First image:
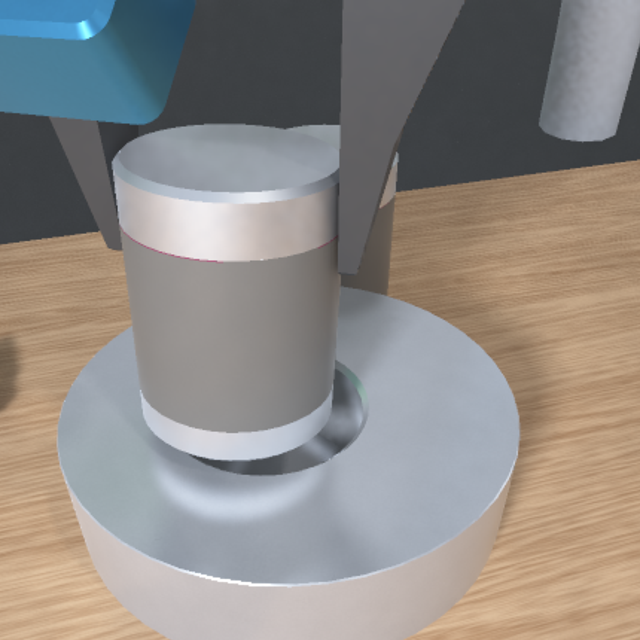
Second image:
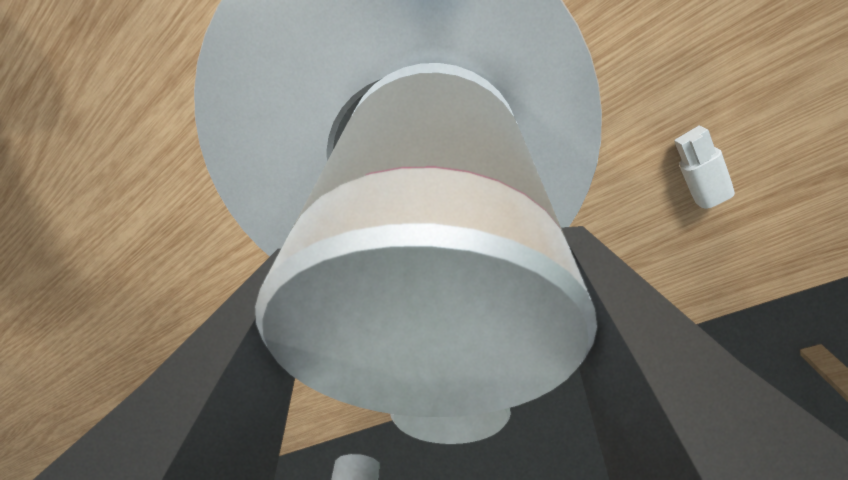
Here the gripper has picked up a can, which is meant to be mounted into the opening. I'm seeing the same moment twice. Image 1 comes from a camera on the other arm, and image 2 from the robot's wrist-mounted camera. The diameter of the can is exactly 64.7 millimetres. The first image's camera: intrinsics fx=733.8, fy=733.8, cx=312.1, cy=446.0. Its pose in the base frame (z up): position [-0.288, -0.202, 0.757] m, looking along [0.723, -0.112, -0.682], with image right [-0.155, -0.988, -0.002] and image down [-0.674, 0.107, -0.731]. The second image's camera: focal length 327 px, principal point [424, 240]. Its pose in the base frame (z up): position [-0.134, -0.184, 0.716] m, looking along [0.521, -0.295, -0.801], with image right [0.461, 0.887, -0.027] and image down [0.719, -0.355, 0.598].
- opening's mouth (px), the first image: [267, 403]
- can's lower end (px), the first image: [238, 405]
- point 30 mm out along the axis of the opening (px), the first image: [263, 333]
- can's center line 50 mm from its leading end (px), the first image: [234, 270]
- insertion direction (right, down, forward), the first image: [0.00, 0.73, 0.68]
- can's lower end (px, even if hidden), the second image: [432, 153]
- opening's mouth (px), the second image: [414, 170]
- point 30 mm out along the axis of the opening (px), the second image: [410, 207]
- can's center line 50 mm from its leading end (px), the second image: [428, 240]
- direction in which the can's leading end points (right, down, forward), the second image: [0.04, -0.67, 0.74]
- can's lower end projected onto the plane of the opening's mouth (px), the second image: [432, 149]
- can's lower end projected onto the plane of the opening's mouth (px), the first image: [239, 414]
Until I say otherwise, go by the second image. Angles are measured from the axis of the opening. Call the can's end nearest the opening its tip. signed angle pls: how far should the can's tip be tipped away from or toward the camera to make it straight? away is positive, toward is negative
+5°
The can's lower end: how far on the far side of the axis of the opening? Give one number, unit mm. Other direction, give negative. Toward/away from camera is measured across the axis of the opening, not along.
-9.2
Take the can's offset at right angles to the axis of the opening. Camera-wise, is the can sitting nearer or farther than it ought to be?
nearer
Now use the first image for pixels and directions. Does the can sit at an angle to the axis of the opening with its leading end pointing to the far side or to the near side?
near side
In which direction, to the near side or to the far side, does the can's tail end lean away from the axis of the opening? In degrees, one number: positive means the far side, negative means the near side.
5
